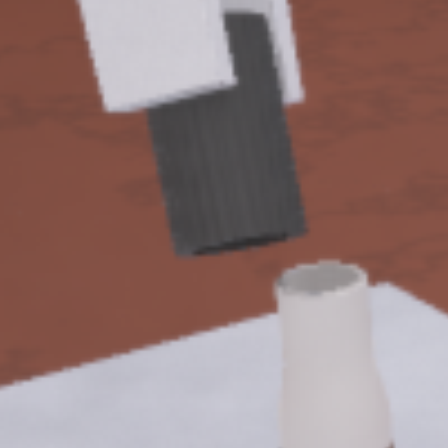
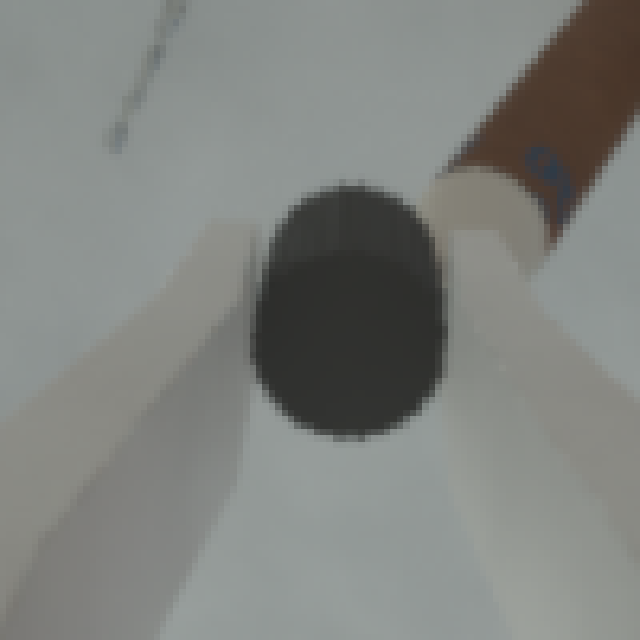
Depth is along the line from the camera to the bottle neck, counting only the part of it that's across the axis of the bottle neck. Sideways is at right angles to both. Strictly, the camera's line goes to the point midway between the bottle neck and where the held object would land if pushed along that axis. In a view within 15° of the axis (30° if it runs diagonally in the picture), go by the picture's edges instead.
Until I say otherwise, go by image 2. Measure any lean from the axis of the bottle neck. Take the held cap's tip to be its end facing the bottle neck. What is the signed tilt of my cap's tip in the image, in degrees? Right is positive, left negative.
-9.8°
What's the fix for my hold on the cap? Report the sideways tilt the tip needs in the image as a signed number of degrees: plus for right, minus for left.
9.8°
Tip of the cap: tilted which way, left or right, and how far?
9.8° to the left
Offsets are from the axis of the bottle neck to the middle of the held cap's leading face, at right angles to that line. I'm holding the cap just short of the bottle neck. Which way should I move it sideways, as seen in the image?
Right.
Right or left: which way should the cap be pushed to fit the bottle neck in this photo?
It should be pushed to the right.
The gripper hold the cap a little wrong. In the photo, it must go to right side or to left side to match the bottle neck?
Right side
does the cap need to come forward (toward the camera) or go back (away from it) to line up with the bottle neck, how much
back, 5 mm
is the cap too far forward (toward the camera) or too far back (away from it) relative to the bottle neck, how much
too far forward, 5 mm
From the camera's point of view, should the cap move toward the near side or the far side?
Toward the far side.
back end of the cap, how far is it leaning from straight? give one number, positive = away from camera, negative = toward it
-22.6°
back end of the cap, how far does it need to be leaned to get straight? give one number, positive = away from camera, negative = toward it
+22.6°
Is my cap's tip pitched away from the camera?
Yes.
